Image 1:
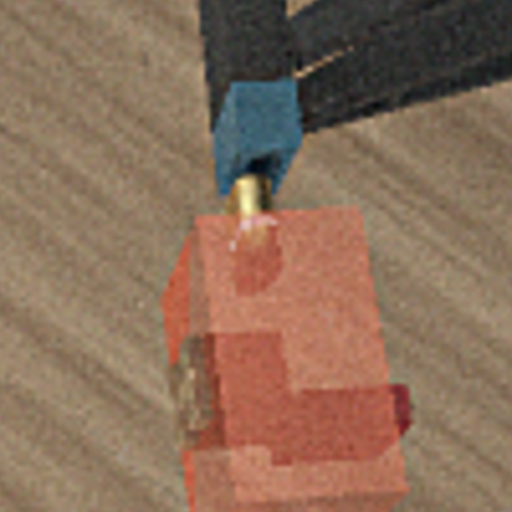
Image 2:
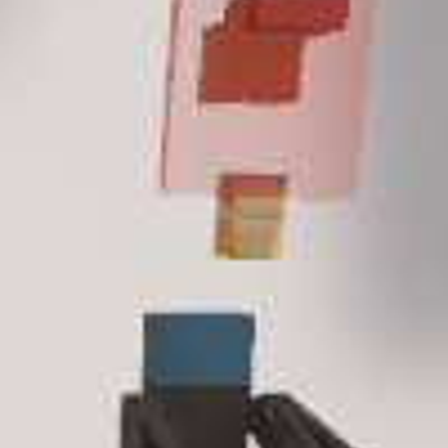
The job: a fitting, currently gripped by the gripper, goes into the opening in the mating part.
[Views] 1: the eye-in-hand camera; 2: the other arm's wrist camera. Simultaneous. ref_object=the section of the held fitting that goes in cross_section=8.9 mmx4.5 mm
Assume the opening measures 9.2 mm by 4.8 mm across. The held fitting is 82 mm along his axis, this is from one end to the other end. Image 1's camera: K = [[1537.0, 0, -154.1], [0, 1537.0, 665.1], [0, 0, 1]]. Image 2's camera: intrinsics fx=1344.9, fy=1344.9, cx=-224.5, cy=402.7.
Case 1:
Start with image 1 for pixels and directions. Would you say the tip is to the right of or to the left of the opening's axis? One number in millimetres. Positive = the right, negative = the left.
-1.8
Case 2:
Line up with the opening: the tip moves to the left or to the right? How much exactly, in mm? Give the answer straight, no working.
right, 1.8 mm
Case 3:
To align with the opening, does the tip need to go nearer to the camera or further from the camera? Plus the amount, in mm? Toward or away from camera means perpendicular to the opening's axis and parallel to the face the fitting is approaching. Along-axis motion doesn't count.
further, 8.2 mm
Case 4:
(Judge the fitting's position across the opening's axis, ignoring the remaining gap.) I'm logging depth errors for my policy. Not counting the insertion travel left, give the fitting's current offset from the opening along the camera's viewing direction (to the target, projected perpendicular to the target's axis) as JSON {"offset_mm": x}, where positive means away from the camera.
{"offset_mm": -8.2}
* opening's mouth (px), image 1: x=259, y=173
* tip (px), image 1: x=246, y=194
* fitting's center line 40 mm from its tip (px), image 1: x=292, y=500
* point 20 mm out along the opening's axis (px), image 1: x=275, y=317
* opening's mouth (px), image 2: x=198, y=312
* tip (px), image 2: x=246, y=258
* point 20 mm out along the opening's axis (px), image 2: x=205, y=158
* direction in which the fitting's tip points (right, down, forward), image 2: [-0.02, 0.99, 0.17]
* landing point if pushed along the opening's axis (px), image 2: x=243, y=310
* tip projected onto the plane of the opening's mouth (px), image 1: x=240, y=143
